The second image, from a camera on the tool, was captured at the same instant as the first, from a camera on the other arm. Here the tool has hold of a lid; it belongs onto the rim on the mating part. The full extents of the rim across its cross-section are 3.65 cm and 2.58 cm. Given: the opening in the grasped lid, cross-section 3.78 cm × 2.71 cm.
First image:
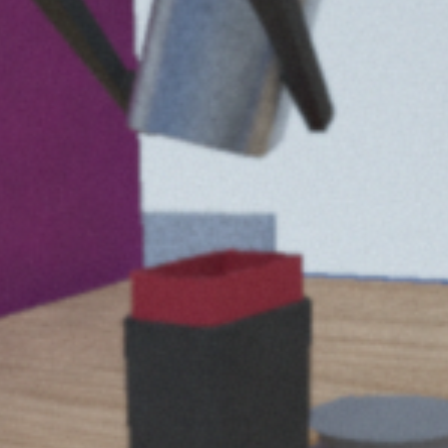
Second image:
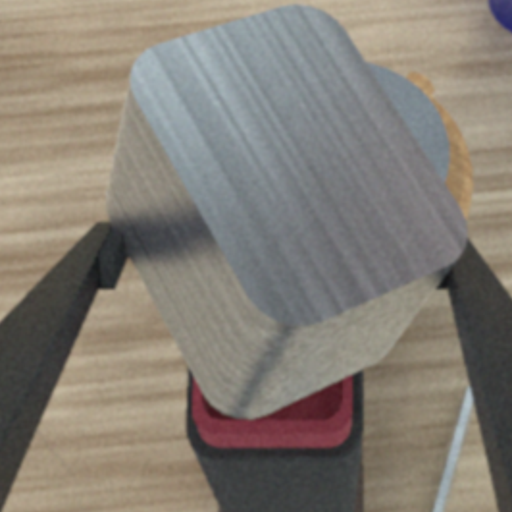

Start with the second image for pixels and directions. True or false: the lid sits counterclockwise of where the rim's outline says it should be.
True.
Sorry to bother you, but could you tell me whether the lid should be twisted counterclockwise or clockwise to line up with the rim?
Clockwise
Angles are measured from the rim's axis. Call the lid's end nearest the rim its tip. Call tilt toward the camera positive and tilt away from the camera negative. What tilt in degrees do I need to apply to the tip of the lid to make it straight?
-5°
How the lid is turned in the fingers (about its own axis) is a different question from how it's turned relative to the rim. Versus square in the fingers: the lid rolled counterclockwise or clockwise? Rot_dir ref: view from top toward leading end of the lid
counterclockwise
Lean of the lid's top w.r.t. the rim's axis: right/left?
right
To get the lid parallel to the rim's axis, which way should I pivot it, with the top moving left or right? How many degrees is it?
16° left
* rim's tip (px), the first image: x=217, y=263
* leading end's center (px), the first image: x=207, y=133
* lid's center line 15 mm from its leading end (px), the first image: x=225, y=60
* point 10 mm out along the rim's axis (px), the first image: x=216, y=218
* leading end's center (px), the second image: x=250, y=266
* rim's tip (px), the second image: x=273, y=324
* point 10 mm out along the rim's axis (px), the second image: x=271, y=305
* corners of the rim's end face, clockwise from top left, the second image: x=199, y=222, x=350, y=222, x=352, y=433, x=191, y=433
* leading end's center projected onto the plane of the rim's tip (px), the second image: x=259, y=326
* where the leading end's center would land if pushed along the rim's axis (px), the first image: x=209, y=262
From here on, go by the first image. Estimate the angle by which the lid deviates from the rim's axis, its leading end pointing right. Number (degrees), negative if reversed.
-16
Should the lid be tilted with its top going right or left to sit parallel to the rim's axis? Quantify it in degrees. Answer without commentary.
16° left
